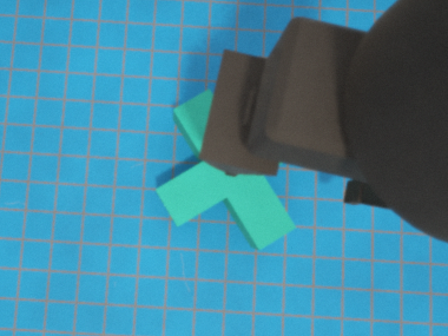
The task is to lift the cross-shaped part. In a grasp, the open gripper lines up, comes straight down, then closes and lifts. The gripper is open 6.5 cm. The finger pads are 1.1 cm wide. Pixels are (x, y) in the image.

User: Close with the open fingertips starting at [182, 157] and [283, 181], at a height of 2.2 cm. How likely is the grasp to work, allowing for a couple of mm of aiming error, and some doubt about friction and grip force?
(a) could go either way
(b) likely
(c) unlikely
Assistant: a
